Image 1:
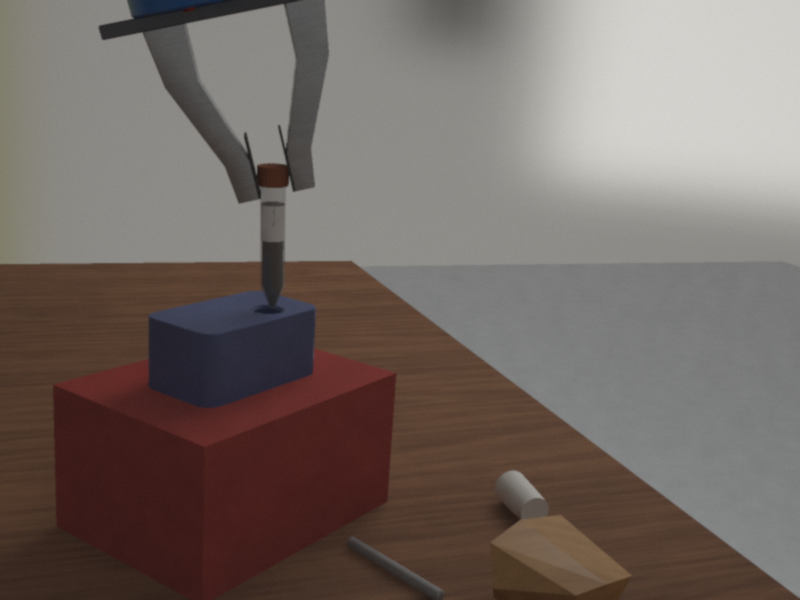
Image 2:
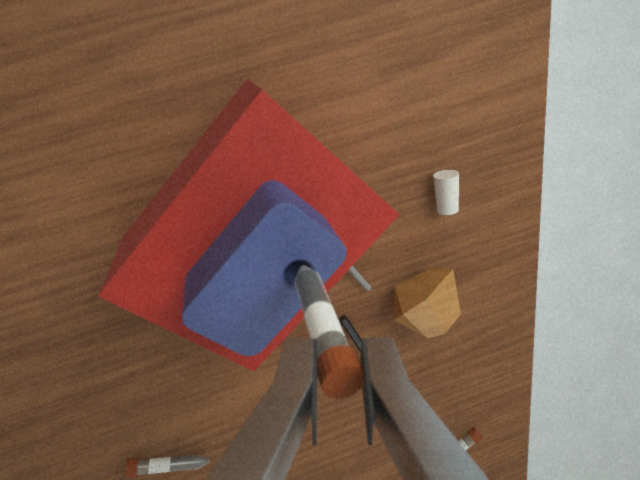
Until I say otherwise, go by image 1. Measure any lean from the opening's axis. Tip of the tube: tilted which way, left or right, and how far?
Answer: 2° to the right
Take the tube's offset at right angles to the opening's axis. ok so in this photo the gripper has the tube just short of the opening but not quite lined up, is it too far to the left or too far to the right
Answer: too far to the right
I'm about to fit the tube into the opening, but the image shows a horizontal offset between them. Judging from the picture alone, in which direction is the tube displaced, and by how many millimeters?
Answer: Right, 2 mm.
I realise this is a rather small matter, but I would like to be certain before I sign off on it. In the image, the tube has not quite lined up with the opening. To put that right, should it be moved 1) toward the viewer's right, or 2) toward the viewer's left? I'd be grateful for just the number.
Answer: 2
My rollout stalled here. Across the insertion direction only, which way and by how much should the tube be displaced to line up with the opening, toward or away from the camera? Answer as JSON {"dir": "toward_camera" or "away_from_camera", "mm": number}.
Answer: {"dir": "toward_camera", "mm": 3}
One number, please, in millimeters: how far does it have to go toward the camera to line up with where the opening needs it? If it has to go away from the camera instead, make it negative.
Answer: +3 mm
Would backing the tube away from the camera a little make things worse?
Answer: Yes
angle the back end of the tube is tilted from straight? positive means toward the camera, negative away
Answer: +3°
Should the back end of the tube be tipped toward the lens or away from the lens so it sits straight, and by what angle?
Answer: Away from the lens, 3°
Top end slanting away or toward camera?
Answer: toward
